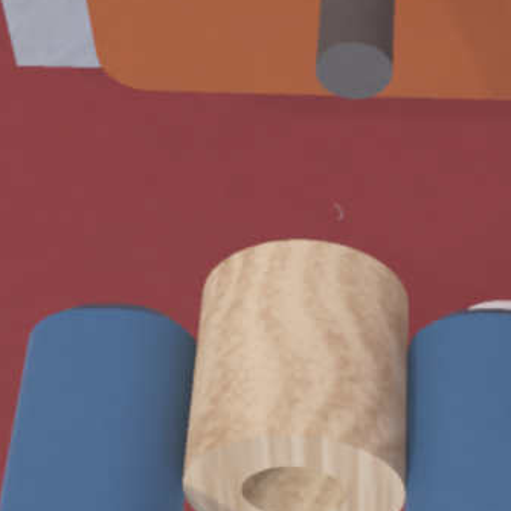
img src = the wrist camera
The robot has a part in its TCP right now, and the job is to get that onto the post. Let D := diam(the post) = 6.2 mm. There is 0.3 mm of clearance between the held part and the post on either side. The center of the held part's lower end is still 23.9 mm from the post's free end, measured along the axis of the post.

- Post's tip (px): (354, 71)
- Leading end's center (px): (305, 299)
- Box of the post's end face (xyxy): [315, 42, 392, 98]
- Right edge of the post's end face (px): (392, 73)
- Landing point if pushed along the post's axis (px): (322, 63)
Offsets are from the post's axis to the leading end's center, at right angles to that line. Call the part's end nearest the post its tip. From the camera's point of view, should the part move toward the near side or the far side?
Toward the far side.
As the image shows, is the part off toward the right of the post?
No
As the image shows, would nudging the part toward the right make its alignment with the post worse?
No
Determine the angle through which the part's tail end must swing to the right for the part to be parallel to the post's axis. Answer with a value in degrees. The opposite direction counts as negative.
0
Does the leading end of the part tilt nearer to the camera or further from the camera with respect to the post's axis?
Nearer
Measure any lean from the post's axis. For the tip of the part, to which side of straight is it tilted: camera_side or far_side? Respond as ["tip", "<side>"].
["tip", "camera_side"]
